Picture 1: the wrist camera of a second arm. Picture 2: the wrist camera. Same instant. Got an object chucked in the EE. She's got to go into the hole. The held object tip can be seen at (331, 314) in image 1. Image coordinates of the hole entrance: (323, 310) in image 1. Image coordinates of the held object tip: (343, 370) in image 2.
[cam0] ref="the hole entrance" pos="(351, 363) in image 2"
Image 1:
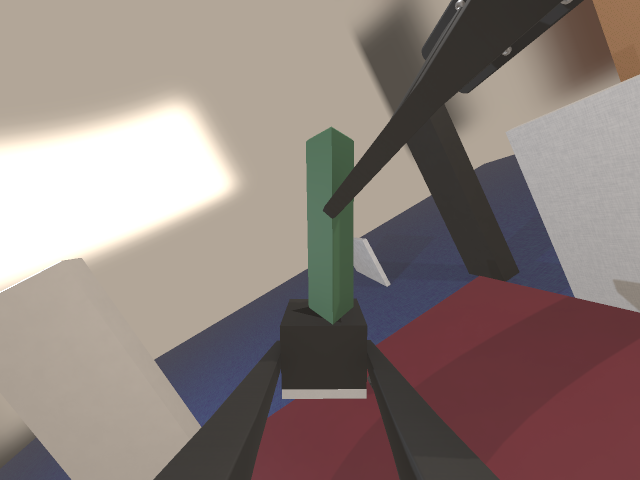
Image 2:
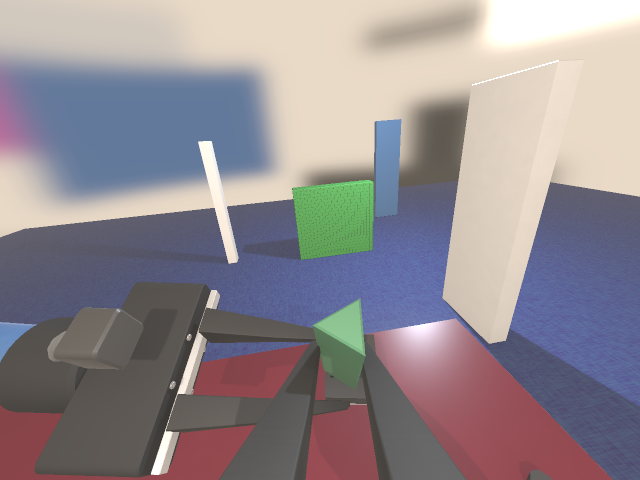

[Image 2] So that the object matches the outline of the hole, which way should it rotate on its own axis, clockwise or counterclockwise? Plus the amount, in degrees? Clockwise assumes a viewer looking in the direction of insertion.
Counterclockwise, 29.8°
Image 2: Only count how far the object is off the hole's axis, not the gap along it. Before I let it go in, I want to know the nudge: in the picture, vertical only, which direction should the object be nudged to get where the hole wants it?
Up
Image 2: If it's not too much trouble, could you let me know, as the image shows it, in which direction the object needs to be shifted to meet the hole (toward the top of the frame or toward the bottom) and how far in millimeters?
Toward the top of the frame, 4.5 mm
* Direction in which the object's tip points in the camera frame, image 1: [0.01, 0.99, 0.12]
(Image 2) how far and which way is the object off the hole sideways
5.6 mm left
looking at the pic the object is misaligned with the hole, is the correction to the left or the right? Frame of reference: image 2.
to the right
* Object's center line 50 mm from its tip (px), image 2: (344, 352)
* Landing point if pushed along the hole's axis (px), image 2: (343, 370)
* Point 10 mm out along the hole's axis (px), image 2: (351, 360)
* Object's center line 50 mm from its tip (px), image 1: (330, 224)
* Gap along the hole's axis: 0.1 mm
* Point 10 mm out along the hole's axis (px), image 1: (323, 293)
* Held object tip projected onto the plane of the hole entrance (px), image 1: (331, 314)
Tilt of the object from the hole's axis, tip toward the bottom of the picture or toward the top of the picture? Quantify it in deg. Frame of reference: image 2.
0.0°
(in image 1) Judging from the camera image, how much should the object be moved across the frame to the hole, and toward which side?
4.7 mm toward the left
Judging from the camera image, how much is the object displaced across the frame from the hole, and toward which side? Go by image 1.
4.7 mm toward the right
